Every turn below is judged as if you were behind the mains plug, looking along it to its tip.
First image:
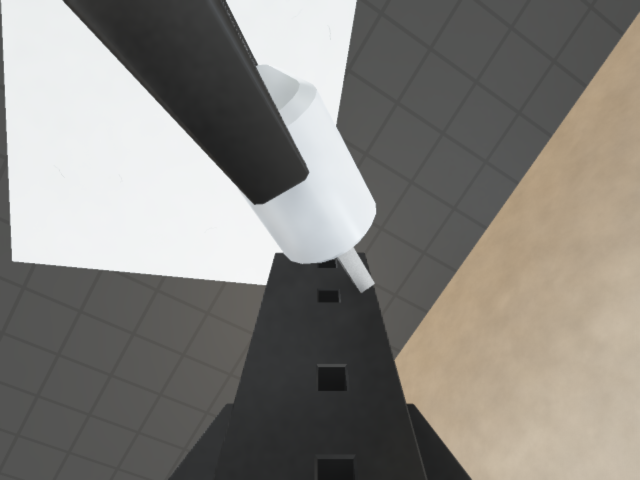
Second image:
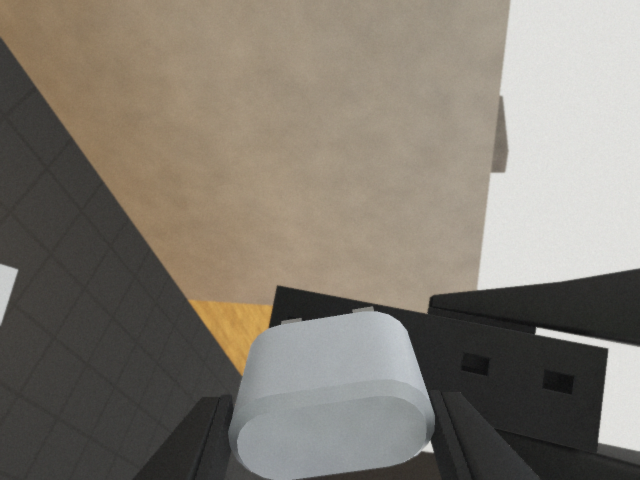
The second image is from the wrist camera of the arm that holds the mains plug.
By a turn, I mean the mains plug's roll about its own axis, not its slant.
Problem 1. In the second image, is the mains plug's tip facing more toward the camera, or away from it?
Away
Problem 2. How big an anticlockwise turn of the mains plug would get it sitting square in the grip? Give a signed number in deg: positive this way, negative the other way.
-9
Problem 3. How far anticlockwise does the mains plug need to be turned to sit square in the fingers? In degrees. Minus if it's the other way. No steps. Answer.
-9
